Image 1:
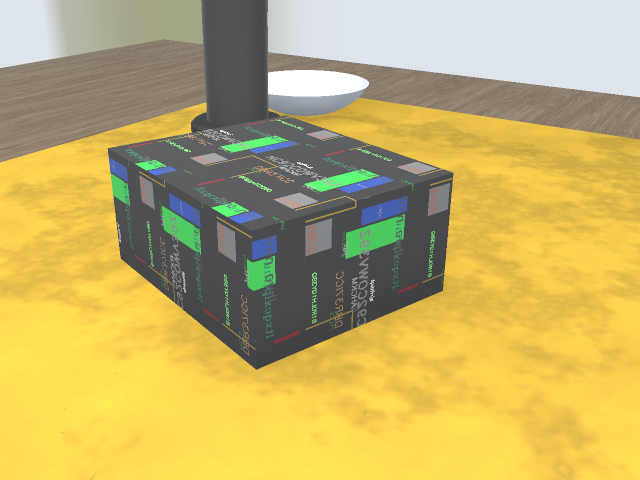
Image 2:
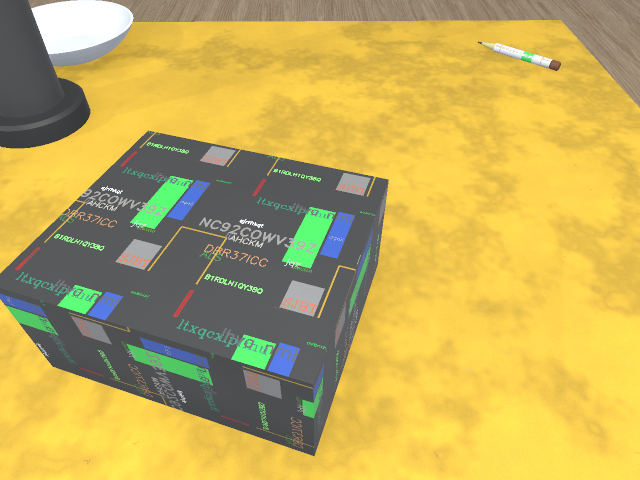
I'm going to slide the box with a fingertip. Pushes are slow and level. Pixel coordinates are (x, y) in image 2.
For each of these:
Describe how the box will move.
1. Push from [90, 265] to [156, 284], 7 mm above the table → It slides along with almost no turn.
